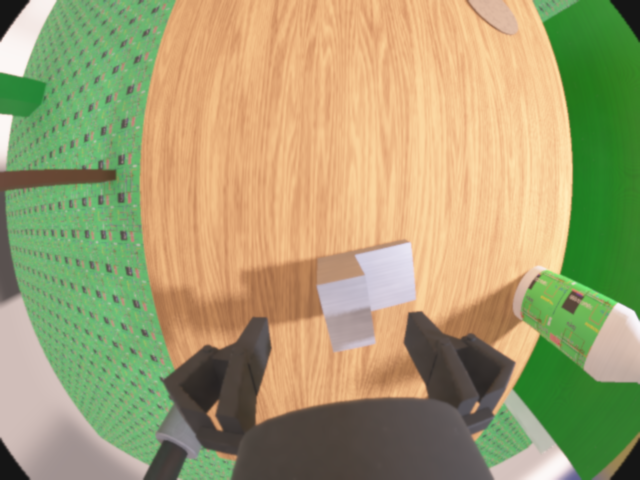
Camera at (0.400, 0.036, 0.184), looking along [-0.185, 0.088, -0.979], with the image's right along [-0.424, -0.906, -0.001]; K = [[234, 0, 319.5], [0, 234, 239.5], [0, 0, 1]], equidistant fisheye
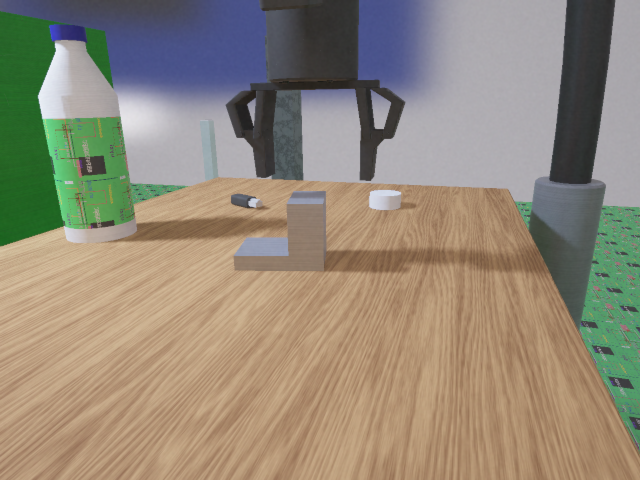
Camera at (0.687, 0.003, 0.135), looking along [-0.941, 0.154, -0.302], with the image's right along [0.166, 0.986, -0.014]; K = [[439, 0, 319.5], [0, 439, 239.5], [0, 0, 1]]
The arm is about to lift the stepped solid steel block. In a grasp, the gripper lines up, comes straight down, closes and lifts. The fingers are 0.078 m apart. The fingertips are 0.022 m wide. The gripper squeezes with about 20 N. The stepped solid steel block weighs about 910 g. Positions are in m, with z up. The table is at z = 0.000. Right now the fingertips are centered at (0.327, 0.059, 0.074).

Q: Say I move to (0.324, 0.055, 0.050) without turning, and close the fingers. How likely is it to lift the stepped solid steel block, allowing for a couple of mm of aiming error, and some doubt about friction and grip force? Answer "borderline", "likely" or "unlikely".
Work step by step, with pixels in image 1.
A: Open fingertips: (284, 314) and (400, 309)
Their height above the table: 0.050 m
Way in: clear.
The fingers overlap it by 0.007 m from their tips.
Width at the pads: 0.032 m
Once gripped, the pads press on it about 5° from head-on.
Weight: about 910 g
Center of mass: (356, 291), 0.011 m horizontally from the middle of where it's gripped
The pads can hold that.
Answer: likely
